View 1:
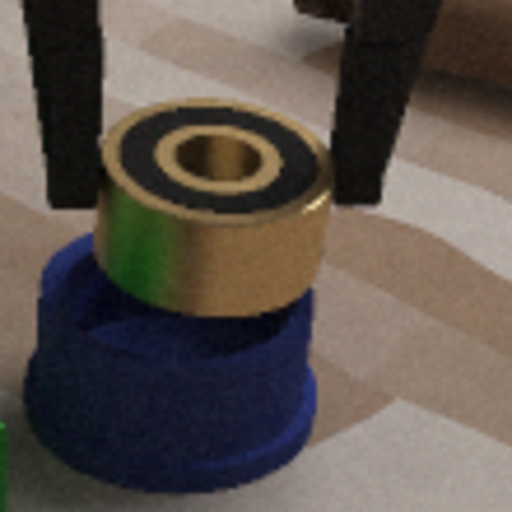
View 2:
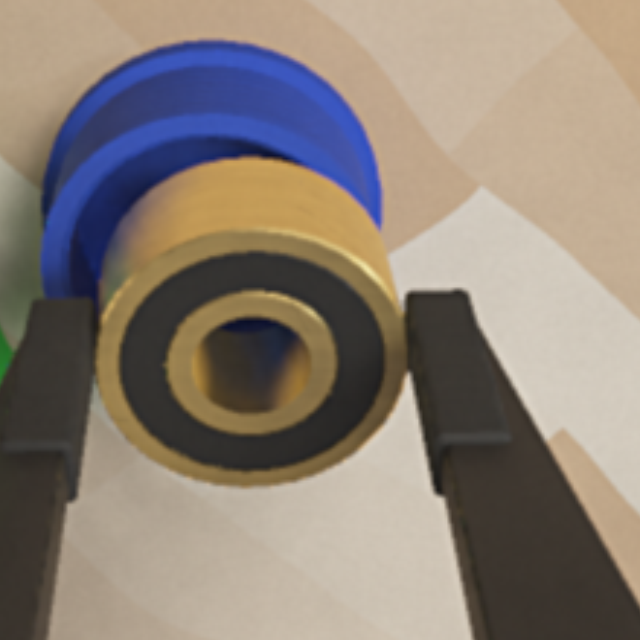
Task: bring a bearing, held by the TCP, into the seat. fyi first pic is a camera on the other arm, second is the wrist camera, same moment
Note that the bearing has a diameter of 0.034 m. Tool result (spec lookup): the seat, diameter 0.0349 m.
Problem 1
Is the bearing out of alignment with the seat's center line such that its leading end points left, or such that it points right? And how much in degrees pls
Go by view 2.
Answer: left, 1.9°
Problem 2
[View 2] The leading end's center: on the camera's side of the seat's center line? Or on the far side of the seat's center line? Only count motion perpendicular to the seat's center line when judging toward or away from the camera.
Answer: camera's side
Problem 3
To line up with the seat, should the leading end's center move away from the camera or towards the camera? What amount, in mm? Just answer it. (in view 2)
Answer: away, 1.3 mm
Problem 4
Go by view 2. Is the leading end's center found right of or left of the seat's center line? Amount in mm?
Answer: right, 4.3 mm
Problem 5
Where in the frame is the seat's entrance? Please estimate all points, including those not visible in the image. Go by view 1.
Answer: (176, 289)
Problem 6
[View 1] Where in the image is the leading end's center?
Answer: (206, 248)
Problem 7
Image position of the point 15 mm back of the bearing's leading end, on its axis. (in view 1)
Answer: (217, 162)
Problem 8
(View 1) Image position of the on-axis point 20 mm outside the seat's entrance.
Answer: (184, 172)
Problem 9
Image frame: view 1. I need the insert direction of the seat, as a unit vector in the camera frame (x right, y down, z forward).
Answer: [-0.02, 0.81, 0.59]
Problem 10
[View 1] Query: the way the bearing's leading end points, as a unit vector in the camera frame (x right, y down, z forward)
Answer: [-0.05, 0.77, 0.63]
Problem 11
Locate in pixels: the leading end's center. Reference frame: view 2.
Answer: (245, 287)
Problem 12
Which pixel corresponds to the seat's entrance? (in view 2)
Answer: (209, 271)
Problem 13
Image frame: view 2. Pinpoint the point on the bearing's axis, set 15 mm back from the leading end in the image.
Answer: (251, 361)
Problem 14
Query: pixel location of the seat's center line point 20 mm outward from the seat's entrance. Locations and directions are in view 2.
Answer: (207, 357)
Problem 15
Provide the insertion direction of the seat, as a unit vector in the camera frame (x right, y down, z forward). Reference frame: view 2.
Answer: [0.03, -0.41, 0.91]
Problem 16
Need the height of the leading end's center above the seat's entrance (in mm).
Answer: 6.5 mm
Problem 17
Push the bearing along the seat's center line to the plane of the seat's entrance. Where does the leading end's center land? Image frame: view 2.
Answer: (244, 262)
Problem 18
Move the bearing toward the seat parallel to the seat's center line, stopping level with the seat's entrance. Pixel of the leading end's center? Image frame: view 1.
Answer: (204, 285)
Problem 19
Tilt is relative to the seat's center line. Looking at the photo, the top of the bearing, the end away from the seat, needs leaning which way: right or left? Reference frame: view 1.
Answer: left
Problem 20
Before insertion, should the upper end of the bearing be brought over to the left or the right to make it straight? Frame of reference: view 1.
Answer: left
